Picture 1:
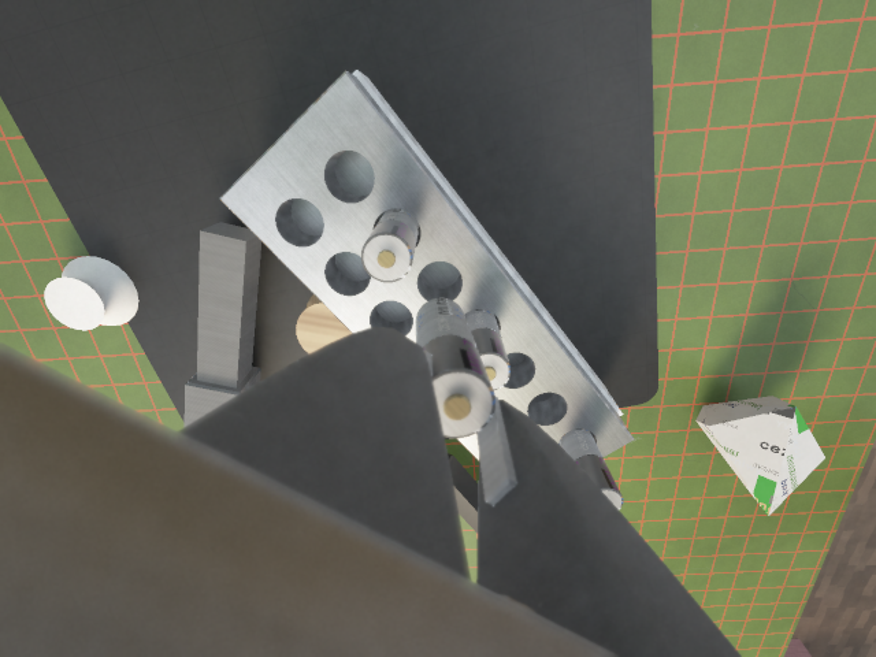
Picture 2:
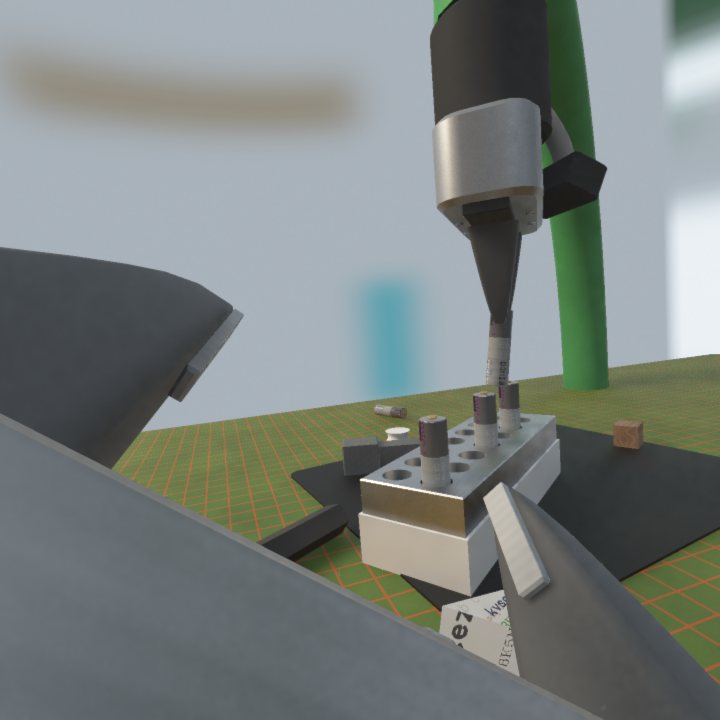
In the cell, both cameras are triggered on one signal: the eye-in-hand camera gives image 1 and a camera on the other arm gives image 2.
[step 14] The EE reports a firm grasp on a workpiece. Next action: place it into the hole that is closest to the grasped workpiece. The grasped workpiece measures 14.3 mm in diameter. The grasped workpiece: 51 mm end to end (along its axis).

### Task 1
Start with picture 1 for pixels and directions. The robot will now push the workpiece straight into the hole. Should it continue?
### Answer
No. Tilt the workpiece's tail end 3° left and 6° farther from the camera, pivoting on its tip. Then guide it straight in.
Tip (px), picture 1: [440, 321]
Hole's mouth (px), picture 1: [439, 283]
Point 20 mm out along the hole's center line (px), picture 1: [440, 303]
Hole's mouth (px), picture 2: [499, 435]
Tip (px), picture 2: [496, 384]
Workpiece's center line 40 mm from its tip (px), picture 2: [500, 325]
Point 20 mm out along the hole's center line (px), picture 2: [497, 406]
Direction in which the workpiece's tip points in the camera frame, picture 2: [-0.03, 0.99, 0.11]
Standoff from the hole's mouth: 34.6 mm
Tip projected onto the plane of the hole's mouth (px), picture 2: [499, 435]
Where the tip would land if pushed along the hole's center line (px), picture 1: [439, 283]
